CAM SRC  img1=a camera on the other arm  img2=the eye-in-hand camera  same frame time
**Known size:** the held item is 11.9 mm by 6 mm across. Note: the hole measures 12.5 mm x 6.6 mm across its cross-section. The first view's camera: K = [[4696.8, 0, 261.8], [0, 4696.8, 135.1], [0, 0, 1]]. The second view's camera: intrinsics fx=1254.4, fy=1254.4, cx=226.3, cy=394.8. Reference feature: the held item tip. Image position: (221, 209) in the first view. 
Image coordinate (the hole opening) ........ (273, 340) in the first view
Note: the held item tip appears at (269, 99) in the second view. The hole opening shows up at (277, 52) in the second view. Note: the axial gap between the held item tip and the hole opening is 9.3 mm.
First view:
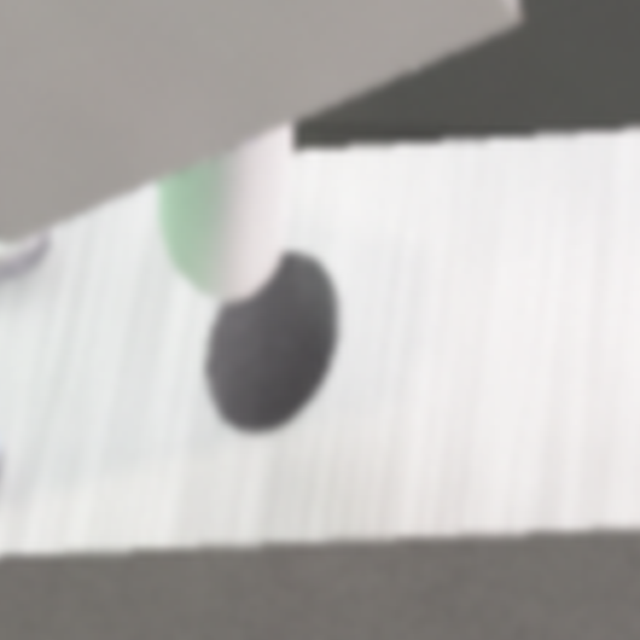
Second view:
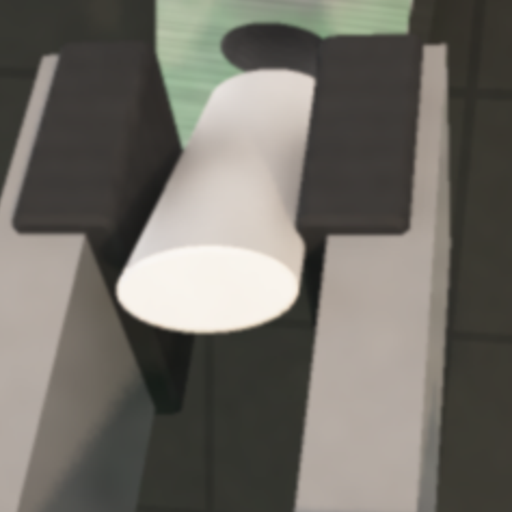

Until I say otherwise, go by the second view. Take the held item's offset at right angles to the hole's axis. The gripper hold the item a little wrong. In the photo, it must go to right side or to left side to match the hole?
Left side
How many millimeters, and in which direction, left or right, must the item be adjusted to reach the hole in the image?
0.6 mm, left
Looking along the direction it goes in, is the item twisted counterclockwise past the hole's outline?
Yes.
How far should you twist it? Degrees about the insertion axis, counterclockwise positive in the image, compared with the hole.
-9
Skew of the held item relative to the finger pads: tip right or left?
Left
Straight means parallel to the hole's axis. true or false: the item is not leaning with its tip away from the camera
false
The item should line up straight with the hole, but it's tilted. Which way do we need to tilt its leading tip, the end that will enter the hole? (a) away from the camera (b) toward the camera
b
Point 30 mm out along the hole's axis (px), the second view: (228, 203)
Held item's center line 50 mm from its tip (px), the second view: (207, 287)
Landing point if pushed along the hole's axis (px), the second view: (282, 58)
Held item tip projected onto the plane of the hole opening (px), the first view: (260, 349)
